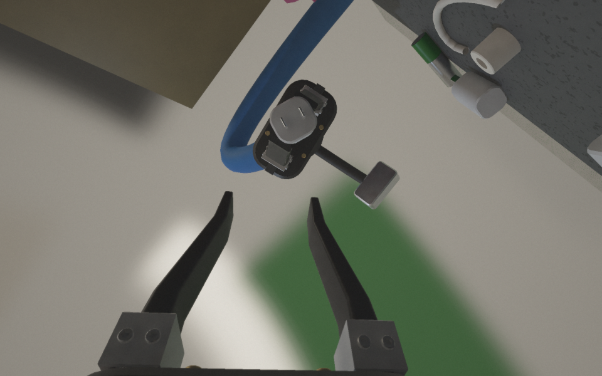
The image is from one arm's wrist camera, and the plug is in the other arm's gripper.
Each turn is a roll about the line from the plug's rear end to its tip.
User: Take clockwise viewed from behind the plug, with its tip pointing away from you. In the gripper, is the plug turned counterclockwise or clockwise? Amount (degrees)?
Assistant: 29° counterclockwise
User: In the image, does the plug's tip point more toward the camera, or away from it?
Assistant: Toward
